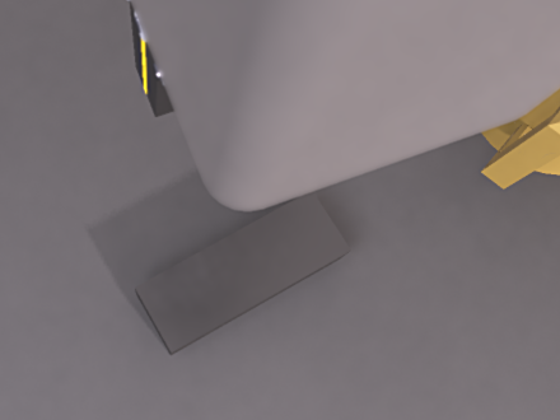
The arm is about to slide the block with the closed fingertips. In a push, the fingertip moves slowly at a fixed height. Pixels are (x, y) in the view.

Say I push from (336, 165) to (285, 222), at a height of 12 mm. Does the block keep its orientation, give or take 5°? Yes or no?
Yes
